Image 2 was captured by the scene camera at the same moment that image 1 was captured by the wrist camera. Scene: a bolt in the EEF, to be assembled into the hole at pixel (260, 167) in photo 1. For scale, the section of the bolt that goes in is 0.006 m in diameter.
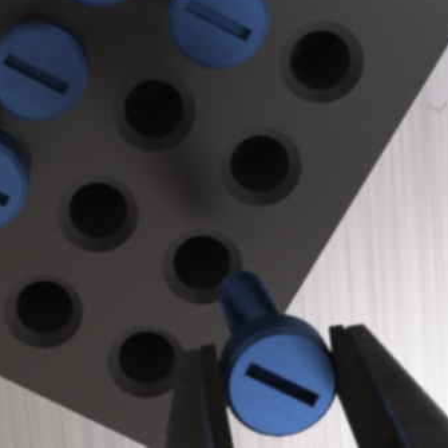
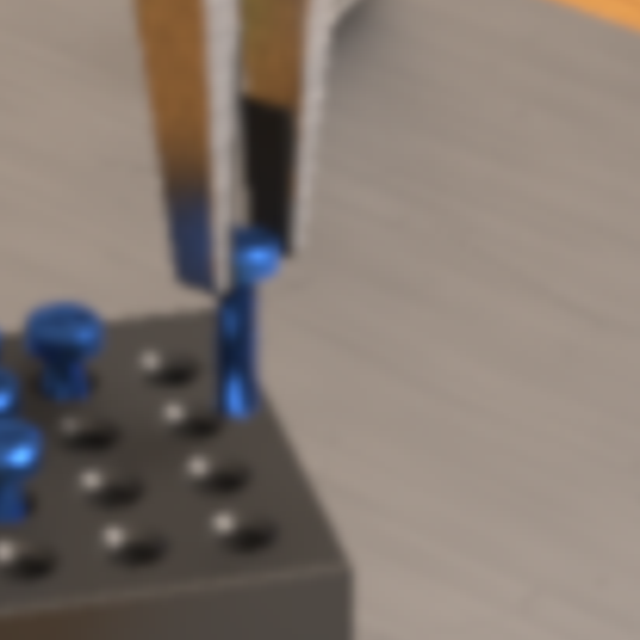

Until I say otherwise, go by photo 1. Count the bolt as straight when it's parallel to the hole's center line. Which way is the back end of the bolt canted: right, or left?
It's canted right.
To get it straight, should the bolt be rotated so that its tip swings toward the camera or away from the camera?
Toward the camera
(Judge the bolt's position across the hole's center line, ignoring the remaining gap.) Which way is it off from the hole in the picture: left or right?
Left
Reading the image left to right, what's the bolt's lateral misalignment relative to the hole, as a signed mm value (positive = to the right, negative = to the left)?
-6.0 mm
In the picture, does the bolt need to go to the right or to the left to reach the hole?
It needs to go to the right.
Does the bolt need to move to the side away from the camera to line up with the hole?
No
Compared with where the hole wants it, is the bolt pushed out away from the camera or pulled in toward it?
Pushed out
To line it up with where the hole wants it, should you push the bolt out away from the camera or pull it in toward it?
Pull in
